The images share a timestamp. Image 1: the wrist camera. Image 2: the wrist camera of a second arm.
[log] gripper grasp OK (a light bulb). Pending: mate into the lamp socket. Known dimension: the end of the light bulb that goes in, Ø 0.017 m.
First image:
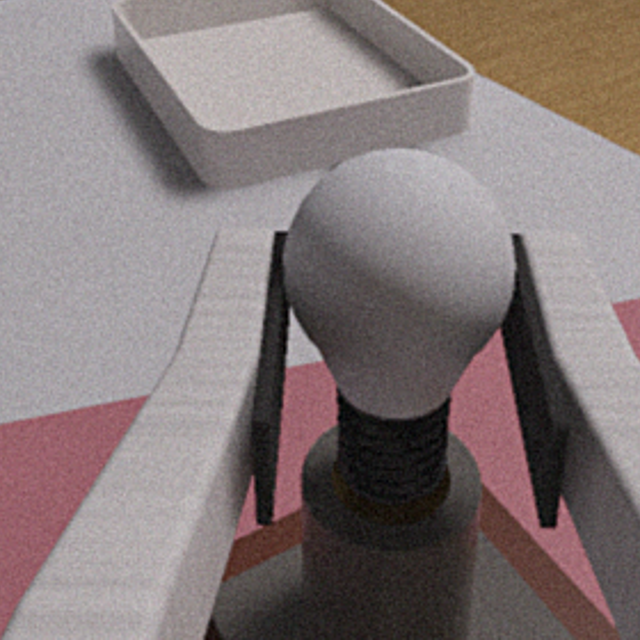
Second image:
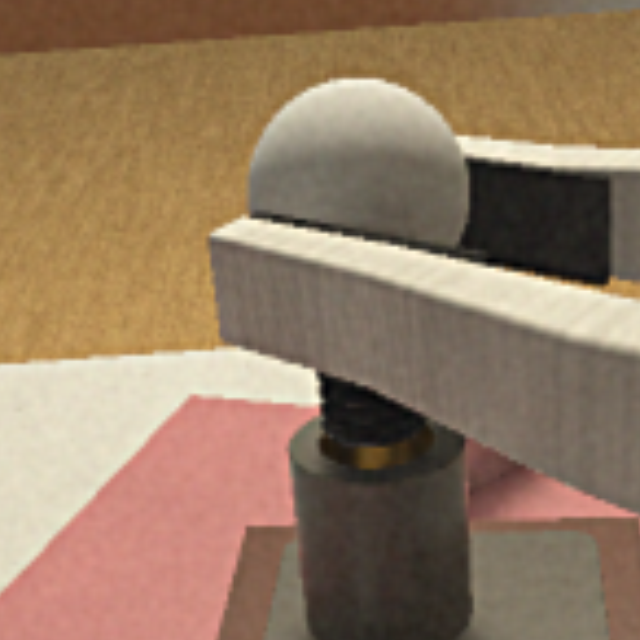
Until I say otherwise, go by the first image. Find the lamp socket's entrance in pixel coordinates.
(391, 475)
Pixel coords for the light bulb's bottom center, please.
(391, 462)
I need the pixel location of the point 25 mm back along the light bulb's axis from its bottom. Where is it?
(396, 330)
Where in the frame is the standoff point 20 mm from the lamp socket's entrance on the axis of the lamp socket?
(394, 373)
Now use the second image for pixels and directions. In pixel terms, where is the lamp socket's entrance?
(376, 439)
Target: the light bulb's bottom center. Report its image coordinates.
(375, 423)
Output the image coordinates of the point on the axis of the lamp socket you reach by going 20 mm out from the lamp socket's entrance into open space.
(367, 319)
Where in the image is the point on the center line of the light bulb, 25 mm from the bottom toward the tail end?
(364, 269)
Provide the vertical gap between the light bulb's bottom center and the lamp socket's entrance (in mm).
2.8
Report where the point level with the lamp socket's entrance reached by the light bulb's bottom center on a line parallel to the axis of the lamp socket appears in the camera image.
(376, 439)
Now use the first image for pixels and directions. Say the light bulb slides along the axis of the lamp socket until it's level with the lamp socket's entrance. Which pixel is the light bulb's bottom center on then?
(391, 475)
